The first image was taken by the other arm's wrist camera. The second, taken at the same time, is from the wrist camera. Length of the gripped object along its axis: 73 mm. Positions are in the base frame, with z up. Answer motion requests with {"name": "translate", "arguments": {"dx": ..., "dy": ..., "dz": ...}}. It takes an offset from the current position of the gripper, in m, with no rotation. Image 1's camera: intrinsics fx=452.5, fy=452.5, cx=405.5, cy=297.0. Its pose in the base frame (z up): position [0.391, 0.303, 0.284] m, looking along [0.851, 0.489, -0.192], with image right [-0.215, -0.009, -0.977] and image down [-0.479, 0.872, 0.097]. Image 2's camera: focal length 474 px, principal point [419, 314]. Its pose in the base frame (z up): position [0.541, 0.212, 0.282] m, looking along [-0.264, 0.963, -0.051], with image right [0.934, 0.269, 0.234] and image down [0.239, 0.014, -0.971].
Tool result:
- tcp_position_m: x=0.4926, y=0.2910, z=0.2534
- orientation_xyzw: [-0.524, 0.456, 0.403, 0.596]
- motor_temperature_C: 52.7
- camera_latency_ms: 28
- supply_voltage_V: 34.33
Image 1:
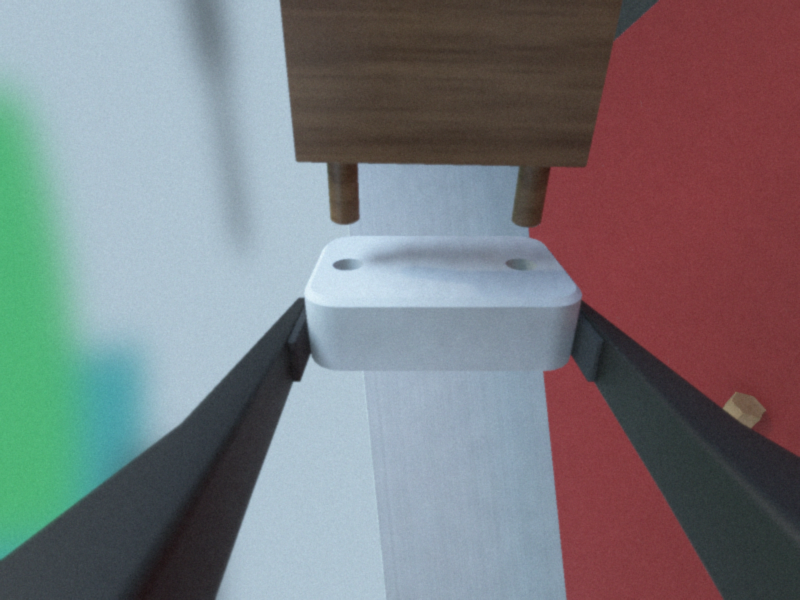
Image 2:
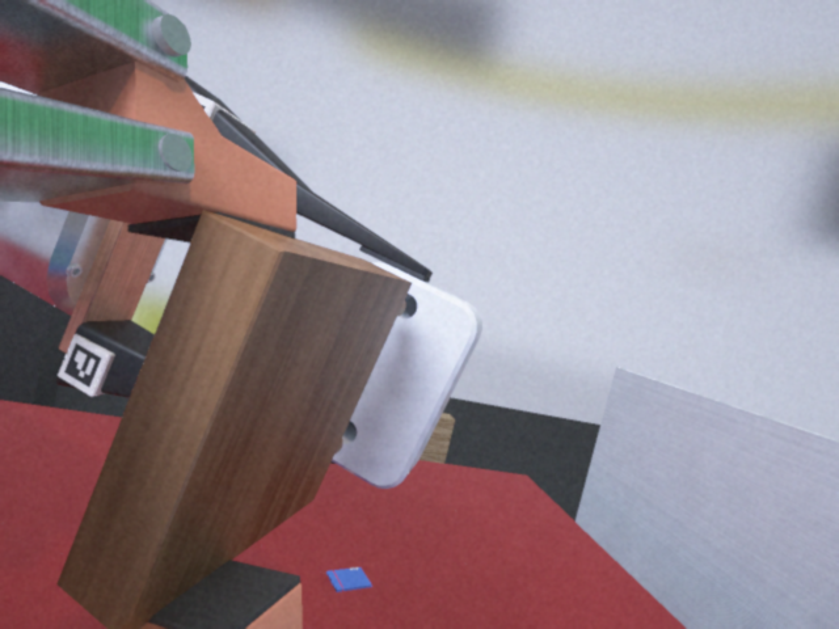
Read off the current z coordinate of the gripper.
0.2534
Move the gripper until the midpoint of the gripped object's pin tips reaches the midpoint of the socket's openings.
{"name": "translate", "arguments": {"dx": -0.0007, "dy": 0.0112, "dz": 0.0000}}
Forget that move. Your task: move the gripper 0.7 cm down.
{"name": "translate", "arguments": {"dx": 0.0000, "dy": 0.0000, "dz": -0.0070}}
